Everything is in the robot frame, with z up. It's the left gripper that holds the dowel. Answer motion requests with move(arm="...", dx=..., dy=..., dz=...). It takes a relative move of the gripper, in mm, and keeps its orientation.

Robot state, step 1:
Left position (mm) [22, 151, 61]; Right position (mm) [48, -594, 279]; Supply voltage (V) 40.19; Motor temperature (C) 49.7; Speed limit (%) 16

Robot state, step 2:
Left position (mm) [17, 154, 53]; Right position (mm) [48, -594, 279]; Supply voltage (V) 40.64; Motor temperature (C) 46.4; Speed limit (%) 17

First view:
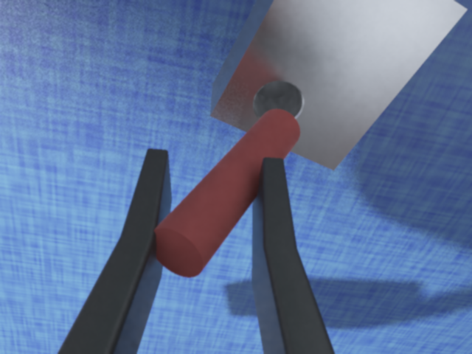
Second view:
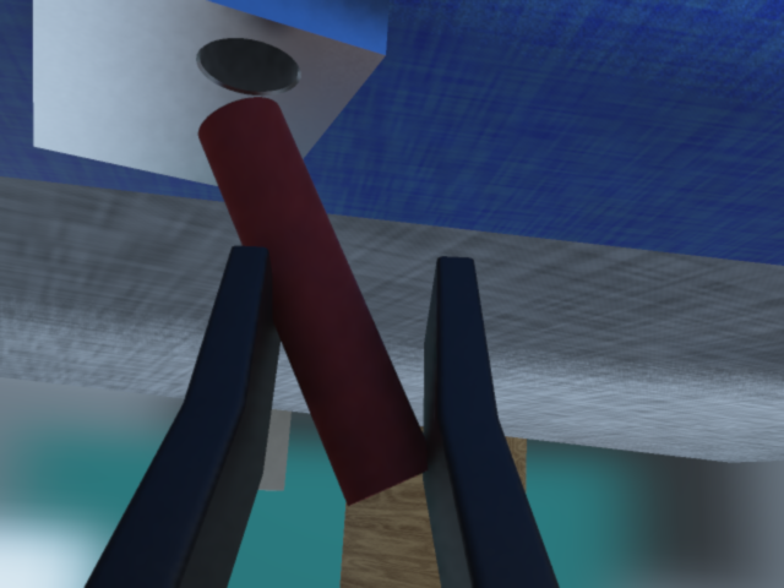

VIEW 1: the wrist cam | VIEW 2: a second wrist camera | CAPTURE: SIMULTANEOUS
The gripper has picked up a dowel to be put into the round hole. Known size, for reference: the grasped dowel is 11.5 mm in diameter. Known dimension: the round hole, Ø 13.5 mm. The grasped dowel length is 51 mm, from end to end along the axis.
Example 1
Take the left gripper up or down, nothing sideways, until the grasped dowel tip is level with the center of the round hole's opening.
move(arm="left", dx=0, dy=0, dz=-10)

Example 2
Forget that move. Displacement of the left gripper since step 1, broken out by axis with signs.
[-5, 3, -8]

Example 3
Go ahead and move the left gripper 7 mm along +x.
move(arm="left", dx=7, dy=0, dz=0)
